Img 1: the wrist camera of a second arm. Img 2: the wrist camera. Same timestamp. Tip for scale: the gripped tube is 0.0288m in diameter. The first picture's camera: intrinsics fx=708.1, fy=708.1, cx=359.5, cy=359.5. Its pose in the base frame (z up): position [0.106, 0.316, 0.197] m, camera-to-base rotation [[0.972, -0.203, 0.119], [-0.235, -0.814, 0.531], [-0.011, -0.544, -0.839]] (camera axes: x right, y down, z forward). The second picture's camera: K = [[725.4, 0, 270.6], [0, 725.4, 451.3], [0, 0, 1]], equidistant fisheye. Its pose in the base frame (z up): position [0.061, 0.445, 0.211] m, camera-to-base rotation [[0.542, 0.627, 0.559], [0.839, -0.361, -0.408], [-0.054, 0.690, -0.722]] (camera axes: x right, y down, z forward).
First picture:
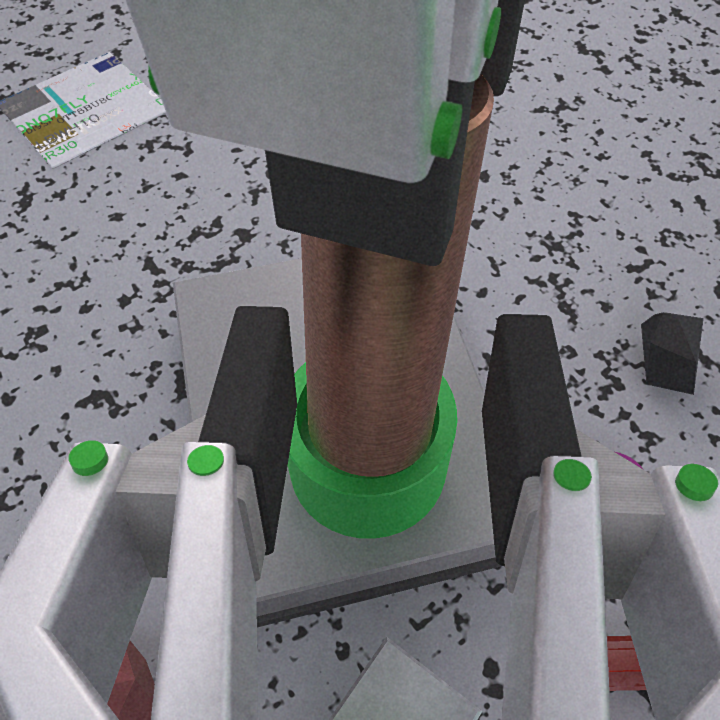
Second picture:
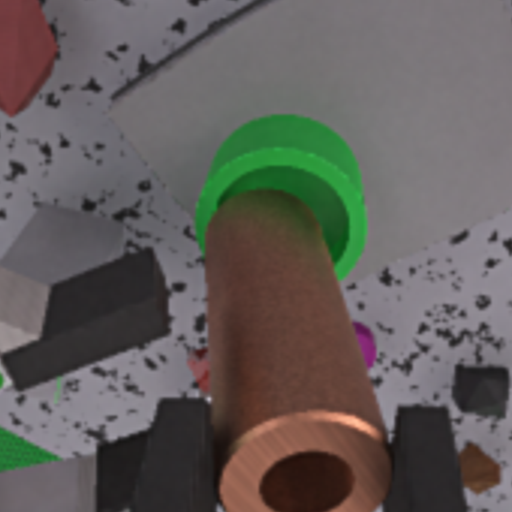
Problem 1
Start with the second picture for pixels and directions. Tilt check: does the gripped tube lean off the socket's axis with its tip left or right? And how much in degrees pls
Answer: left, 8°
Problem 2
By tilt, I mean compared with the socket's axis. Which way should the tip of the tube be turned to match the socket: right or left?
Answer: Right
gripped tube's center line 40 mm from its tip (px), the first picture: (379, 299)
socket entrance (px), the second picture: (280, 229)
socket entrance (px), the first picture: (367, 412)
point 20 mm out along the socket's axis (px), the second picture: (276, 268)
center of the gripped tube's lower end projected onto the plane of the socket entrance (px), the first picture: (370, 429)
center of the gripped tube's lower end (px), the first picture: (370, 423)
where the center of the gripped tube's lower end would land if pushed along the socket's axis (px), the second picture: (263, 236)
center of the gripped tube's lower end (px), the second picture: (262, 241)
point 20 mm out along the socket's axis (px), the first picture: (367, 367)
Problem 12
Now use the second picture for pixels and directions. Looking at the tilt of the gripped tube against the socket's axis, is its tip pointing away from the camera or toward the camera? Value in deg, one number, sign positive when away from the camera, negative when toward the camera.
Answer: 1
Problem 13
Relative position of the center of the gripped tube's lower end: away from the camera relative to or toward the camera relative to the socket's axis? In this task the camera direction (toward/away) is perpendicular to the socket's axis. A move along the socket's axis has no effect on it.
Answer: away
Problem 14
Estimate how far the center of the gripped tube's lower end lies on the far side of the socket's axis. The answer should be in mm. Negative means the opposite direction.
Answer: 2.4
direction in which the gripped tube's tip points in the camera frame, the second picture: [-0.09, -0.68, 0.72]
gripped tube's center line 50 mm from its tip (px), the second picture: (284, 360)
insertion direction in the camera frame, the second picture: [0.05, -0.69, 0.72]
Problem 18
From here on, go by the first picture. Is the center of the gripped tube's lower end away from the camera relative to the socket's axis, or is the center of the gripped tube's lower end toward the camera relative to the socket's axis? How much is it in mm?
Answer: toward, 4.6 mm
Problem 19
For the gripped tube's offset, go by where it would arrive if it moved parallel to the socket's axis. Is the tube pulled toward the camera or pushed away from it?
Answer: pulled
